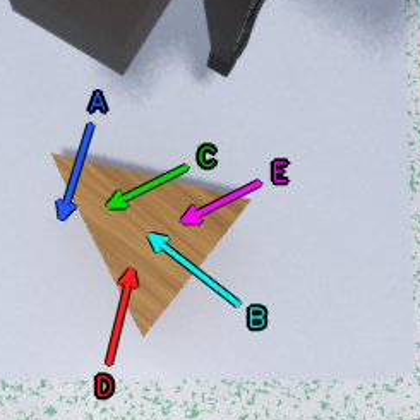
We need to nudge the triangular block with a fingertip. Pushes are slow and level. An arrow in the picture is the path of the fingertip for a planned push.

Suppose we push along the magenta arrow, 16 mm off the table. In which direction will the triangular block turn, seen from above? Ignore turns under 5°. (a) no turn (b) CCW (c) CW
c
